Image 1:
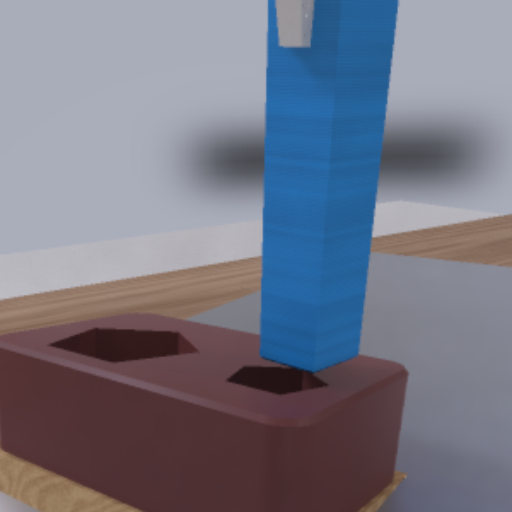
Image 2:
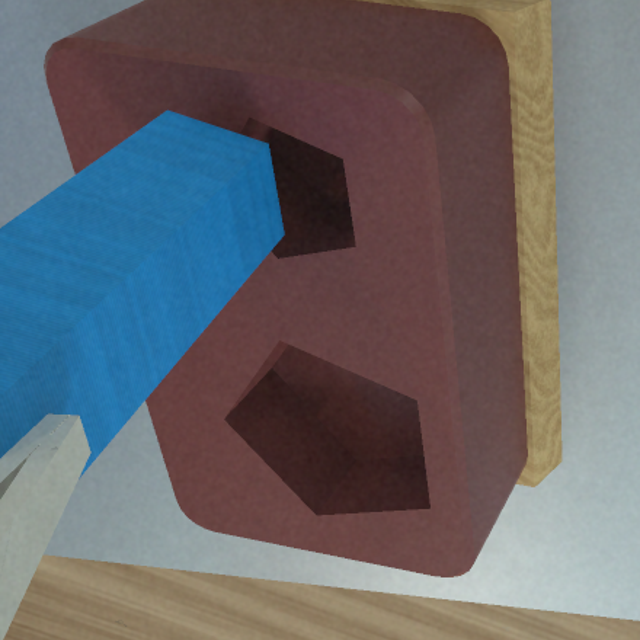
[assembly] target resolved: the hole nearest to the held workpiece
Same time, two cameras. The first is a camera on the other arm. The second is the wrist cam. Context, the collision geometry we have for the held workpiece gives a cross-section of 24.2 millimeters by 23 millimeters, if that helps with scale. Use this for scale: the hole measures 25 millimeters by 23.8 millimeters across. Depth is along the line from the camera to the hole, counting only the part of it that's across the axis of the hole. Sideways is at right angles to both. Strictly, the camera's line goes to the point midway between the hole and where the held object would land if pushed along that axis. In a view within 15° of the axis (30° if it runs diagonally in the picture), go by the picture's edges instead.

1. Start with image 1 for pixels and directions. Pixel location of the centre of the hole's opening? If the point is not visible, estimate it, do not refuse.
(276, 378)

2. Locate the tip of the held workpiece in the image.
(306, 353)

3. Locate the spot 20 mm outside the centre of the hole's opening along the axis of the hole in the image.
(282, 296)

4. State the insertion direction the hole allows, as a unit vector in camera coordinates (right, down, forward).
[-0.05, 0.94, 0.33]

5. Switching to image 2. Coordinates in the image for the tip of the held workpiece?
(213, 184)

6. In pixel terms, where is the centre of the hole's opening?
(287, 194)

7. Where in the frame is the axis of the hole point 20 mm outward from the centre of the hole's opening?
(216, 254)

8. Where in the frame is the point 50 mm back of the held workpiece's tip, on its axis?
(38, 345)

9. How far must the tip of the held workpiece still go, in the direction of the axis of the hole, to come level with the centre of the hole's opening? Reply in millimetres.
5.3 mm

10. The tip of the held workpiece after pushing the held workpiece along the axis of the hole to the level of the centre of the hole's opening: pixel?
(232, 170)

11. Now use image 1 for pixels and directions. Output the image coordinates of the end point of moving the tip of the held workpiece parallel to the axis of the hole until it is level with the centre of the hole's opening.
(305, 373)

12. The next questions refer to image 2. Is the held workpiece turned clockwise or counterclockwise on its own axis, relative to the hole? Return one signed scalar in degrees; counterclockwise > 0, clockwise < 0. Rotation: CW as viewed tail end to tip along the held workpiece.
2

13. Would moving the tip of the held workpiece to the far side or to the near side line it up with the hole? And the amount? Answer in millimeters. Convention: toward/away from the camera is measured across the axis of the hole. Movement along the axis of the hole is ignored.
near side, 5.1 mm

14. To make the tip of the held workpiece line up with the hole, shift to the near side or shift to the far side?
near side

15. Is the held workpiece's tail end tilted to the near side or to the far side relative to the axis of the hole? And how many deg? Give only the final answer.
near side, 11°

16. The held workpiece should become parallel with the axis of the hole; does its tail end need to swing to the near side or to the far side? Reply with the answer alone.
far side

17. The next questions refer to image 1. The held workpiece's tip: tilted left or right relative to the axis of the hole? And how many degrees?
right, 1°

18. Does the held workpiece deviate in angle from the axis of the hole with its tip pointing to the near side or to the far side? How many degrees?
far side, 12°

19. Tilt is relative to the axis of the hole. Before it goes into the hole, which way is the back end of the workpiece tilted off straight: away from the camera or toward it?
The back end is tilted 12° toward the camera.
